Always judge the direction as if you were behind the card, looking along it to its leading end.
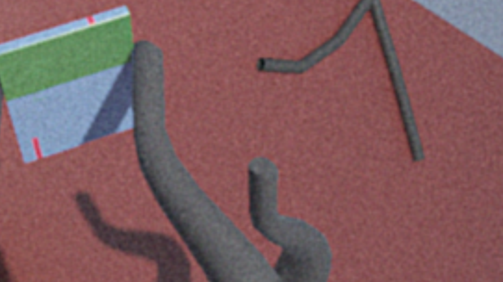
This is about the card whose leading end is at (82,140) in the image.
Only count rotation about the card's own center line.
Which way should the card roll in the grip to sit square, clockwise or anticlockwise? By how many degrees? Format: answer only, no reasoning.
20° clockwise
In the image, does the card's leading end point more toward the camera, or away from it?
Away
